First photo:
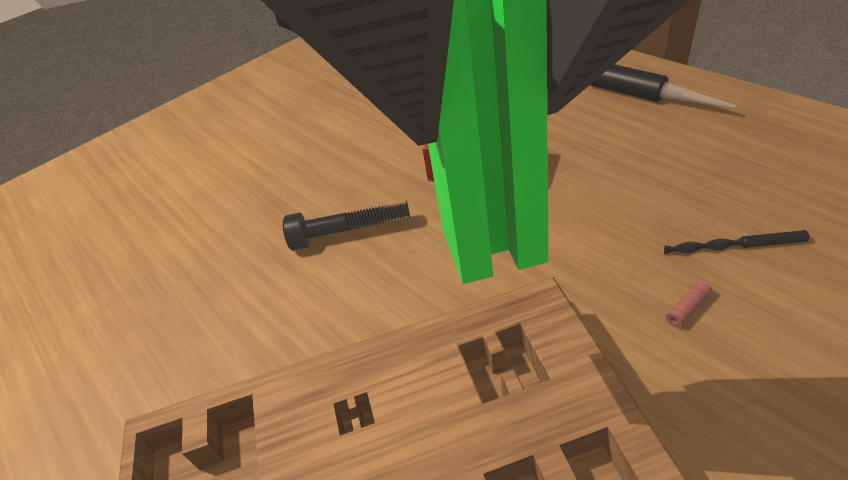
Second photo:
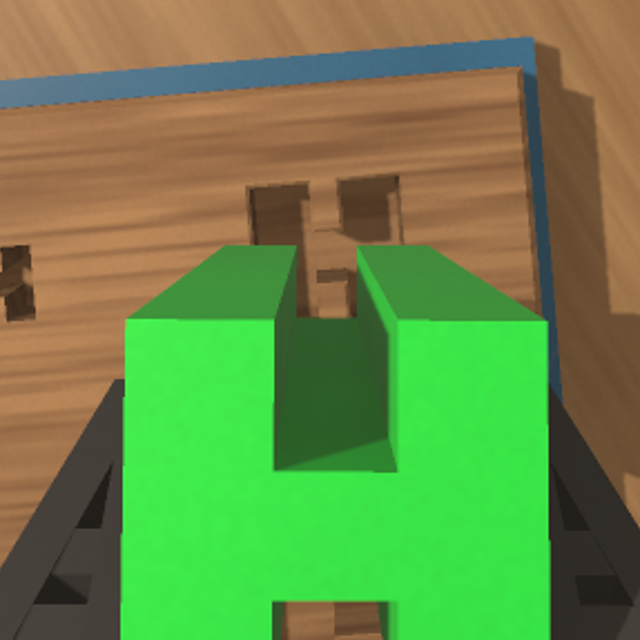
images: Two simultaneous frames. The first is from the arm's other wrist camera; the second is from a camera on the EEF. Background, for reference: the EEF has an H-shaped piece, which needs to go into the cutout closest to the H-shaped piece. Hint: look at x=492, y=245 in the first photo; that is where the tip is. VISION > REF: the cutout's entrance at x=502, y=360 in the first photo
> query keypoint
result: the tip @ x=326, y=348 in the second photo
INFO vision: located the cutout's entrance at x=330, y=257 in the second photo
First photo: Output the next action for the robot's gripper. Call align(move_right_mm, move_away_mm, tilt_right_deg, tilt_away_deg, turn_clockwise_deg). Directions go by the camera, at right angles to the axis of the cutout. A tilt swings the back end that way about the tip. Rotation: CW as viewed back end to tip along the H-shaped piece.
align(0.7, 1.1, 1, -5, -5)

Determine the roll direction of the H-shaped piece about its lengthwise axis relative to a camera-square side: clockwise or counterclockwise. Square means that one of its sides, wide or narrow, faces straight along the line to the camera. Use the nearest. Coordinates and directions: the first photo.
counterclockwise
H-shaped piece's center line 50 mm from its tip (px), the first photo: x=476, y=72
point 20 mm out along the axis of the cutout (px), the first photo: x=500, y=327
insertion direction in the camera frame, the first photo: [0.14, 0.70, 0.70]
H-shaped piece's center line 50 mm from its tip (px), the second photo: x=331, y=449
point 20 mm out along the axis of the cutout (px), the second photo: x=331, y=278
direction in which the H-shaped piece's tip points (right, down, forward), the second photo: [0.00, 0.07, 1.00]
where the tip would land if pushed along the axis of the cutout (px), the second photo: x=324, y=263
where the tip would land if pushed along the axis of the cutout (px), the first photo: x=500, y=363
